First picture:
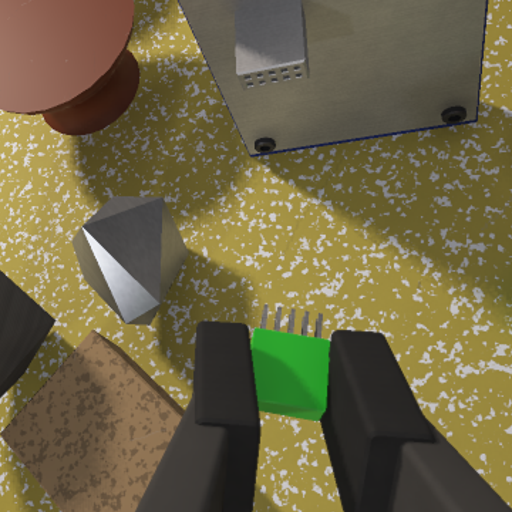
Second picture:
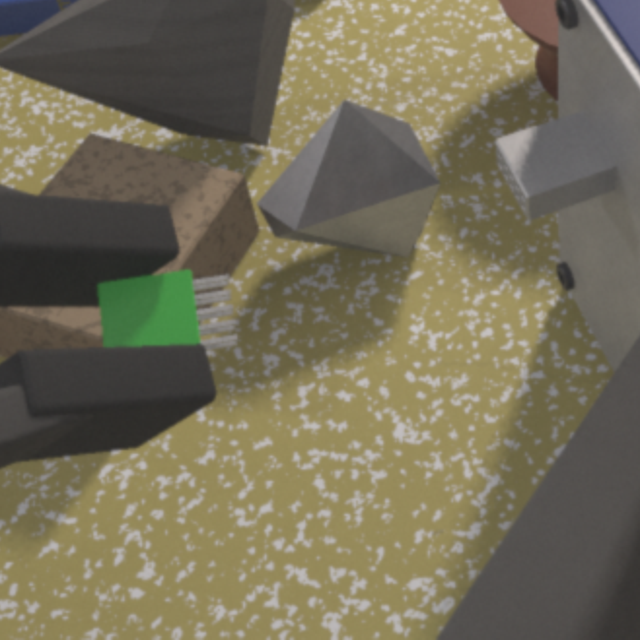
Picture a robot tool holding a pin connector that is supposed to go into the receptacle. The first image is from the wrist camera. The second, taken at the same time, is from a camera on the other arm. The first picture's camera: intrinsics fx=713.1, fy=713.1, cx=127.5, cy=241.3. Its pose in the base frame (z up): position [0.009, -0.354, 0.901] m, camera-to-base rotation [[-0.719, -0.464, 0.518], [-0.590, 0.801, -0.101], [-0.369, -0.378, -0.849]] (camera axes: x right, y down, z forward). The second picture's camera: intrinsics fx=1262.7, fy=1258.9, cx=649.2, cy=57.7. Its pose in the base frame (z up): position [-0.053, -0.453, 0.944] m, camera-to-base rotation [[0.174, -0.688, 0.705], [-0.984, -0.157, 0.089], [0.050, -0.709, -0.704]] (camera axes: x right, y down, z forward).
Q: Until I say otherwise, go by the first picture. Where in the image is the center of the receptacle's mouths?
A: (273, 76)
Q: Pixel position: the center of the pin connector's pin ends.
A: (292, 312)
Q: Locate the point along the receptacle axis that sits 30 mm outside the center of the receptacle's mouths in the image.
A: (279, 206)
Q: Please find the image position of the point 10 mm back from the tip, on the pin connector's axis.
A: (287, 361)
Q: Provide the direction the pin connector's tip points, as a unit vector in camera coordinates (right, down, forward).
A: [0.20, -0.85, 0.49]
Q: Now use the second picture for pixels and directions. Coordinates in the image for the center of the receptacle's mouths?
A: (511, 180)
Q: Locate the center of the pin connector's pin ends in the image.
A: (232, 309)
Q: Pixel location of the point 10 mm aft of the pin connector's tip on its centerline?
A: (166, 320)
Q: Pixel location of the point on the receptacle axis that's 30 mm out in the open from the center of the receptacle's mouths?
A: (338, 239)
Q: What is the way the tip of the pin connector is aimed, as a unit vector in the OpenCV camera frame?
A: [0.91, -0.10, 0.40]
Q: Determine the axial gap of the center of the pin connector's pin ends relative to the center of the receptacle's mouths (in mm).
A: 49
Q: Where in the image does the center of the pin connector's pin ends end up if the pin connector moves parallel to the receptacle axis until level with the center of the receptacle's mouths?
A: (512, 210)
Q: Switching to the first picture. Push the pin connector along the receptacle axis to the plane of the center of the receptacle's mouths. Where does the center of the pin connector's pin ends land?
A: (280, 98)
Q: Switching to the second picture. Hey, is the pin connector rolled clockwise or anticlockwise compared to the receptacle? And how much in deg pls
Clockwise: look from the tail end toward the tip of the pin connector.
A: 19° clockwise
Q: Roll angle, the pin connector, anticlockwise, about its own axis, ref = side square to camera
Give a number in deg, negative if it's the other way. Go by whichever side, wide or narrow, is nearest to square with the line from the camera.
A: +18
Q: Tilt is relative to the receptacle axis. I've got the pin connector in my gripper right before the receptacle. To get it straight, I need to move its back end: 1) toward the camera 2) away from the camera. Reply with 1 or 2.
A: 2
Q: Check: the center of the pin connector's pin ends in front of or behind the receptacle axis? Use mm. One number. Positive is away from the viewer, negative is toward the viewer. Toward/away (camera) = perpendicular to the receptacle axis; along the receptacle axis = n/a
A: +6
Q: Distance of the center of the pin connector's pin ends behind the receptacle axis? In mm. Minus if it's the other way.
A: +6
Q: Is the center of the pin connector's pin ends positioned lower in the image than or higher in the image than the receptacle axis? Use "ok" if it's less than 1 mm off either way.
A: lower
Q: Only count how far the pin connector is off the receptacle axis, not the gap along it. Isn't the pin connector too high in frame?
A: No
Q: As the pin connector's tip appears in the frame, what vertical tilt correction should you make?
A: Tip tilted up
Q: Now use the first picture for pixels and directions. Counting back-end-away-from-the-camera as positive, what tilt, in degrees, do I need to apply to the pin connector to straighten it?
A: 9 degrees
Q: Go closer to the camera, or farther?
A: Closer.
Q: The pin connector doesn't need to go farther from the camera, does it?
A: No, it doesn't.
